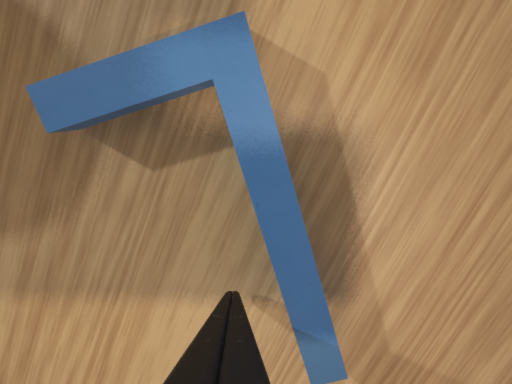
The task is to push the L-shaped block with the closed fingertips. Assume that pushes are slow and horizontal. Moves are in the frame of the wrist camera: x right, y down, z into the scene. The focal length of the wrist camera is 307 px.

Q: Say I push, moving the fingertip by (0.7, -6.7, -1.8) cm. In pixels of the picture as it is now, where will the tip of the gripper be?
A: (247, 131)

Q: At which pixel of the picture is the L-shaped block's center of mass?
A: (241, 184)

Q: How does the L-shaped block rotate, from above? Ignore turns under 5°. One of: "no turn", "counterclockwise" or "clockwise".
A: no turn

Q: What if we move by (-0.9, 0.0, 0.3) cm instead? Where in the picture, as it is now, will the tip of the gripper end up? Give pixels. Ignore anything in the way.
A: (212, 292)

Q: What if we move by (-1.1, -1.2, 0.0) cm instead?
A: (207, 265)
